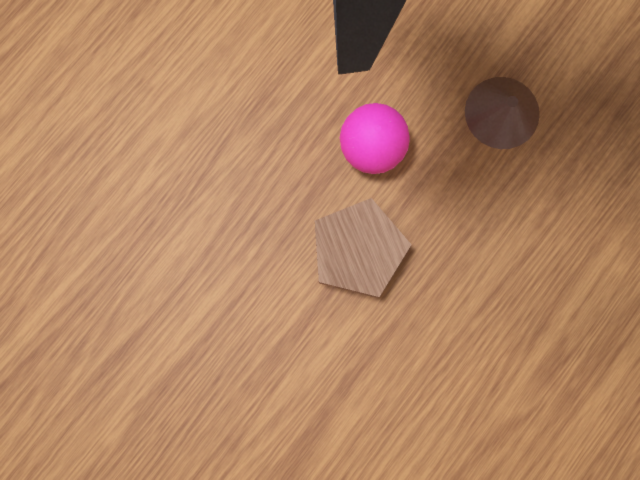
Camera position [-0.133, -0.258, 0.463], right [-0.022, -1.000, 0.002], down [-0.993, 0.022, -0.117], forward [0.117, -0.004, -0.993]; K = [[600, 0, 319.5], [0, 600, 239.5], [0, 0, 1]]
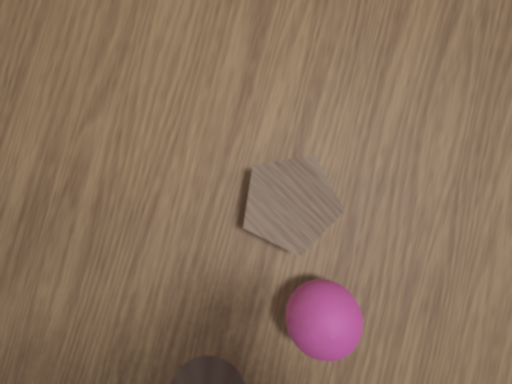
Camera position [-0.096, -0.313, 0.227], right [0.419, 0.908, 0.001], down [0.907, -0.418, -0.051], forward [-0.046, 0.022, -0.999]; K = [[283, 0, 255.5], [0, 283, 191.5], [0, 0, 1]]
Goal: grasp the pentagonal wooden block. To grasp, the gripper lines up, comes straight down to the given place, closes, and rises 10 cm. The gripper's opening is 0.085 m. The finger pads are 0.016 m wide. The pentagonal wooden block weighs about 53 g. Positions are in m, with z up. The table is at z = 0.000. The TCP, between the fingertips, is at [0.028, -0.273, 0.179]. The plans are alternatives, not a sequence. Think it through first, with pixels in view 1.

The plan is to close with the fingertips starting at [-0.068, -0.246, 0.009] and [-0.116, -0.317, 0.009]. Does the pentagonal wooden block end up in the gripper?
Open fingertips: [301, 226] and [396, 287]
Their height above the table: 0.009 m
Way in: clear.
The fingers overlap it by 0.016 m from their tips.
Width at the pads: 0.069 m
Once gripped, the pads press on it head-on.
Weight: about 53 g
Center of mass: [358, 249], 0.008 m horizontally from the middle of where it's gripped
The pads can hold that.
Answer: Yes.

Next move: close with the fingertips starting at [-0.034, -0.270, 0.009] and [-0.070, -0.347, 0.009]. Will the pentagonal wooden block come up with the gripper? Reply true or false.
Open fingertips: [332, 181] and [433, 226]
Their height above the table: 0.009 m
Way in: clear.
The fingers overlap it by 0.016 m from their tips.
They only catch its edge, so the first finger pushes it aside.
Answer: false

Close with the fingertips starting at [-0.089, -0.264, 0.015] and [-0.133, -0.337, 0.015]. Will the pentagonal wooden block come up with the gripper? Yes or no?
Open fingertips: [325, 251] and [424, 309]
Their height above the table: 0.015 m
Way in: a finger hits the pentagonal wooden block at [329, 243].
Answer: No

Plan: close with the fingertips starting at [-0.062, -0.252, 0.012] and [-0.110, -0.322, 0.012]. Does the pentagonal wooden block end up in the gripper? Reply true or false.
Open fingertips: [308, 217] and [403, 278]
Their height above the table: 0.012 m
Way in: clear.
The fingers overlap it by 0.013 m from their tips.
Width at the pads: 0.069 m
Once gripped, the pads press on it head-on.
Weight: about 53 g
Center of mass: [358, 249], 0.003 m horizontally from the middle of where it's gripped
The pads can hold that.
Answer: true

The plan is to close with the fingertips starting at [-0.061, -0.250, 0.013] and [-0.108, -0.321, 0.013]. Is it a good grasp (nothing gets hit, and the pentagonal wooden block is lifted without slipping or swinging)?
Open fingertips: [306, 216] and [402, 275]
Their height above the table: 0.013 m
Way in: clear.
The fingers overlap it by 0.012 m from their tips.
Width at the pads: 0.069 m
Once gripped, the pads press on it head-on.
Weight: about 53 g
Center of mass: [358, 249], 0.003 m horizontally from the middle of where it's gripped
The pads can hold that.
Answer: Yes.

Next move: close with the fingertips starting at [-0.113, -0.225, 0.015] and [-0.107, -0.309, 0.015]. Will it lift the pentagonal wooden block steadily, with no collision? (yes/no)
Open fingertips: [273, 285] and [387, 275]
Their height above the table: 0.015 m
Way in: a finger hits the pentagonal wooden block at [389, 281].
Answer: no
